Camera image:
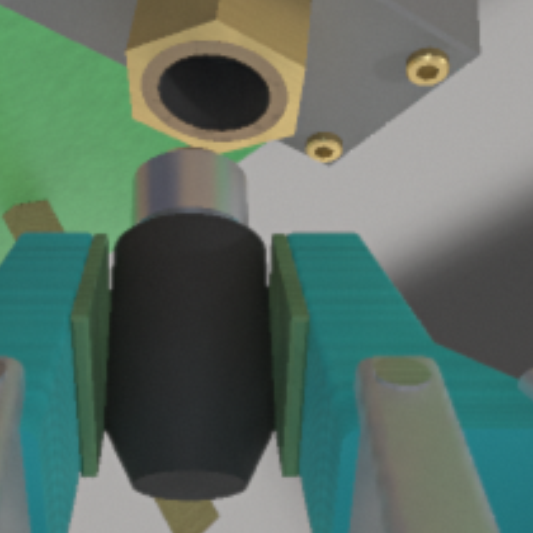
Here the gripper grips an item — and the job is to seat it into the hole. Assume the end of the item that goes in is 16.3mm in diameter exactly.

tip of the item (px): (189, 171)
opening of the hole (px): (213, 94)
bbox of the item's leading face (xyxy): [150, 146, 229, 194]
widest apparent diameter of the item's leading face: 79 px
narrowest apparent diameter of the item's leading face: 48 px
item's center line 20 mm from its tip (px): (189, 295)
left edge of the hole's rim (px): (157, 85)

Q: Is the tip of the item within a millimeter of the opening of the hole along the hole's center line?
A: no
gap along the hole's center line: 11 mm
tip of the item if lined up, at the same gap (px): (203, 157)

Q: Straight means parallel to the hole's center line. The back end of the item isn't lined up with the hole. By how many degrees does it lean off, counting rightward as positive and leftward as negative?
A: +7.6°

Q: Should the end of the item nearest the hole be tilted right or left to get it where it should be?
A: right

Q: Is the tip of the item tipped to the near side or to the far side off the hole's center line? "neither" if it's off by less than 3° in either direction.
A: neither

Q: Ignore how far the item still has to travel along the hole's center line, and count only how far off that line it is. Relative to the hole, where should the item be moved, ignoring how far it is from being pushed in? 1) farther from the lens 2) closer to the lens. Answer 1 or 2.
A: 2

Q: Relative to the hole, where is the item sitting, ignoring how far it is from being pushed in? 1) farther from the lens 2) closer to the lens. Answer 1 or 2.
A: 1

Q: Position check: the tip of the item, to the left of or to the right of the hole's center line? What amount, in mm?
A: left, 2 mm

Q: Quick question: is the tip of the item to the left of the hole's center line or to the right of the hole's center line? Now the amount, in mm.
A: left, 2 mm
